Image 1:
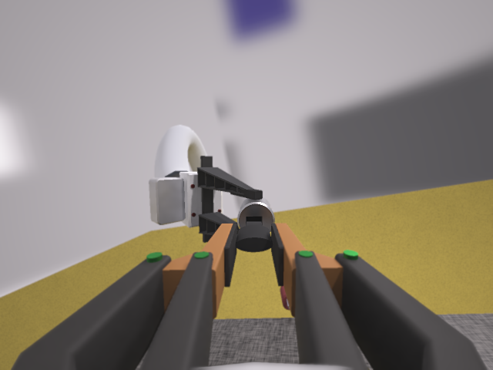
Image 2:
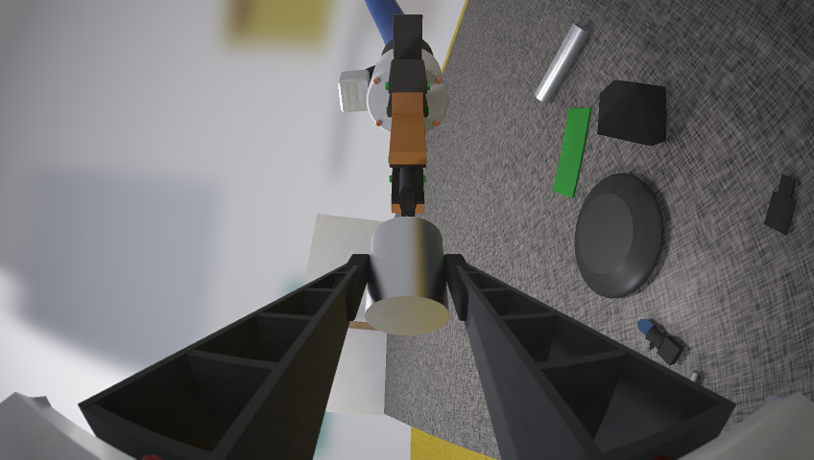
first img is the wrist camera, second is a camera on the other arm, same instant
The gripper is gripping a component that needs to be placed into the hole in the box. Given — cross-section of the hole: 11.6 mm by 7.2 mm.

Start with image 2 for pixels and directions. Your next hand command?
It's lined up and straight, so guide it straight in.
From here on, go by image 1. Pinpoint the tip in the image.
(254, 225)
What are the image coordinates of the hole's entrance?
(254, 221)
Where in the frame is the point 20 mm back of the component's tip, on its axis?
(254, 235)
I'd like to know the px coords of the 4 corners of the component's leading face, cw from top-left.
(247, 221), (261, 221), (261, 229), (247, 229)
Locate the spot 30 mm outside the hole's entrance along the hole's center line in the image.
(254, 235)
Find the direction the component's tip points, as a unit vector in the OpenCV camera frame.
[-0.03, -0.10, 0.99]
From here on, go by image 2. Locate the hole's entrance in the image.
(408, 236)
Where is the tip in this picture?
(408, 219)
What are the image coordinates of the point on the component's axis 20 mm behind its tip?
(408, 189)
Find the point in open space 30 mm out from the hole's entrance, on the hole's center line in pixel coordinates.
(407, 189)
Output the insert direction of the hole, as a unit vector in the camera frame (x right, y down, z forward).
[0.00, 0.72, -0.69]
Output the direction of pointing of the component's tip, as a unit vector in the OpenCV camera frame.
[0.00, 0.72, -0.69]
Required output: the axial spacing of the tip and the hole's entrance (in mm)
9.9
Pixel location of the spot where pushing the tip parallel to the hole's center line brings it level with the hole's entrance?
(408, 236)
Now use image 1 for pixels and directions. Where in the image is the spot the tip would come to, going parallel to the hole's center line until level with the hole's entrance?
(254, 221)
